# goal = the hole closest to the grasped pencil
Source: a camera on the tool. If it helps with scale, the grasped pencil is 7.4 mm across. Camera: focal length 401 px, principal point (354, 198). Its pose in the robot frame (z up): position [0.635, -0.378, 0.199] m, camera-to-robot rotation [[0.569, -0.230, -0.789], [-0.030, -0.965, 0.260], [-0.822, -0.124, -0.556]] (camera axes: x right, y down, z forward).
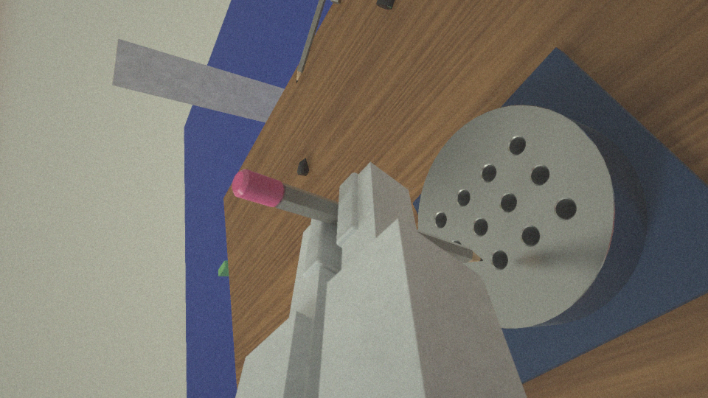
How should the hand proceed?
Swing the grasped pencil's tail end 7° down in the image and 9° away from the camera, pivoting on its leading end. Shift the grasped pencil 0.7 mm up in the image. Then guide it straight in.

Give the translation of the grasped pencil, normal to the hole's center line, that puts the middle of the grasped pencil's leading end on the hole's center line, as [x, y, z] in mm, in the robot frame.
[0.2, 0.7, 0.0]

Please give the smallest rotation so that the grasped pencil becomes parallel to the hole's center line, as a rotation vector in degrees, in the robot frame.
[6, -10, 0]
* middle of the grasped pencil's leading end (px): (482, 260)
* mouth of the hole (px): (499, 259)
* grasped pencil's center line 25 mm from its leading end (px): (451, 250)
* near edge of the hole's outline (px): (507, 260)
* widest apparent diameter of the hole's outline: 18 px
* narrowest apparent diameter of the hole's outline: 15 px
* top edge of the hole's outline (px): (499, 250)
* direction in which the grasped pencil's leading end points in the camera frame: [0.71, 0.26, 0.66]
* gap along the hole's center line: 12.1 mm
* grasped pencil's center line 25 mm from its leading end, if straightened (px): (443, 257)
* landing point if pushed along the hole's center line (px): (498, 261)
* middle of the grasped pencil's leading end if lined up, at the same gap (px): (482, 258)
